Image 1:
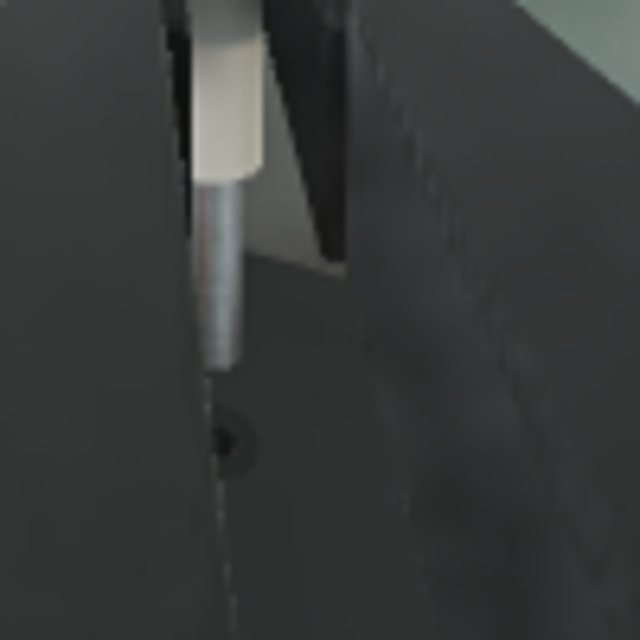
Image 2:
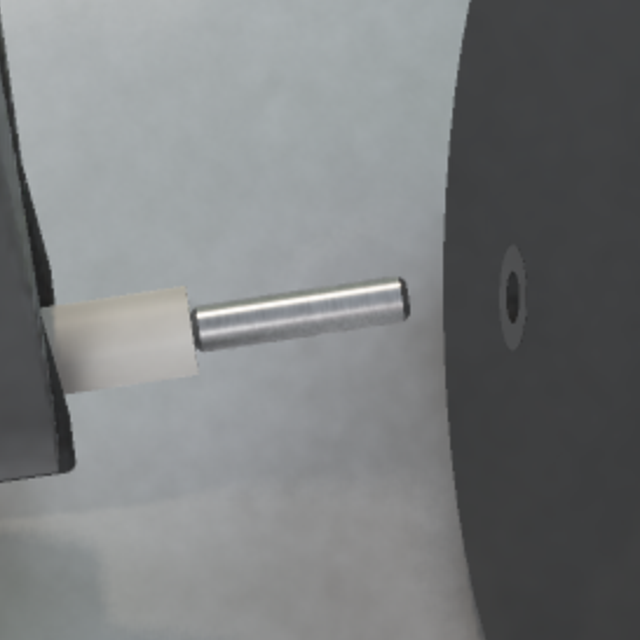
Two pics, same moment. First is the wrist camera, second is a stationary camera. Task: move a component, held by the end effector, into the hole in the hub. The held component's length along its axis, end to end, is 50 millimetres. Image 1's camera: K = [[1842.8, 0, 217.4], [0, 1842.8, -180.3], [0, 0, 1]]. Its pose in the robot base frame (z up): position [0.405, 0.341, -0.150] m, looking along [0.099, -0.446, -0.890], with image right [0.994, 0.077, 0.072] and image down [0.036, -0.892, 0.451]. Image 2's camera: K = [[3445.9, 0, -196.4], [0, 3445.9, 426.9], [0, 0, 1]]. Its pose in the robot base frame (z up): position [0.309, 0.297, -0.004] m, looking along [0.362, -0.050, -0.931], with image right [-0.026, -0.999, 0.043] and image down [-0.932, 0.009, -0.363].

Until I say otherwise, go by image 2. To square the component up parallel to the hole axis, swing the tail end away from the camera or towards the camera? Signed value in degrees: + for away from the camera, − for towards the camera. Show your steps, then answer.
If it were straight, the component would be seen about 77° from end-on
It's seen about 87° from end-on
Its tail end leans 87 - 77 = 10° away from the camera, so its tip points towards the camera
Final answer: -10
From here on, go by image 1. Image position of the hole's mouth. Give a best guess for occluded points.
(207, 441)
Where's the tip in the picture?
(215, 362)
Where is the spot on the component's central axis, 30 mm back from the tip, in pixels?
(213, 20)
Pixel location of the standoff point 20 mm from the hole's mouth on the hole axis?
(226, 255)
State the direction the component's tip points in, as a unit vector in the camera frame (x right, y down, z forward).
[0.01, 0.97, 0.25]
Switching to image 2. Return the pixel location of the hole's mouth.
(513, 297)
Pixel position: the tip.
(407, 297)
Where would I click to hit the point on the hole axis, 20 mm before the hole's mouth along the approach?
(275, 299)
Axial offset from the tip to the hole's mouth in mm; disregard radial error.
8.9 mm
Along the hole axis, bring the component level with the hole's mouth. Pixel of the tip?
(513, 296)
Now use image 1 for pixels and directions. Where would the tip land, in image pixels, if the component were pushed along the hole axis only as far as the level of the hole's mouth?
(207, 442)
